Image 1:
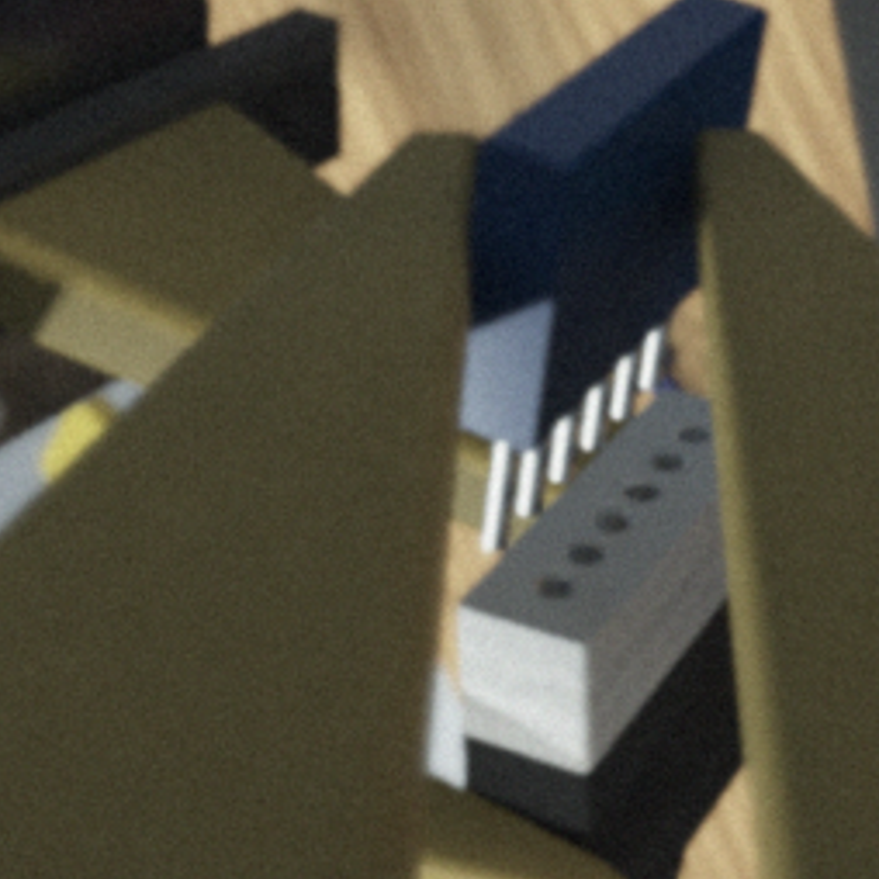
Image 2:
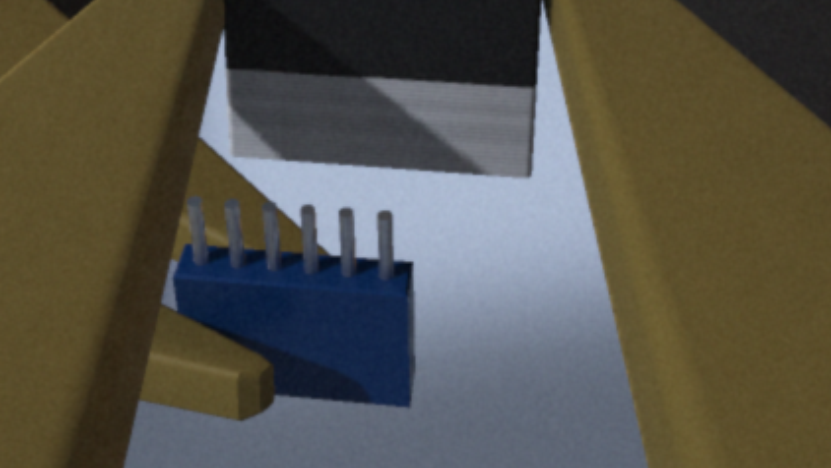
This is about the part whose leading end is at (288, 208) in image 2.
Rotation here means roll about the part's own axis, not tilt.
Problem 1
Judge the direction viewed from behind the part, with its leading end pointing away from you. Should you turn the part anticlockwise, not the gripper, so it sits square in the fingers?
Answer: Yes
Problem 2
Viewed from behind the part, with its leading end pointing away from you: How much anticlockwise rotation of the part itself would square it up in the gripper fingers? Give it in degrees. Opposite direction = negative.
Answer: 27
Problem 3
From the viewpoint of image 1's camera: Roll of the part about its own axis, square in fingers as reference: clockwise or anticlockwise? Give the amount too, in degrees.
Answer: Clockwise, 27°
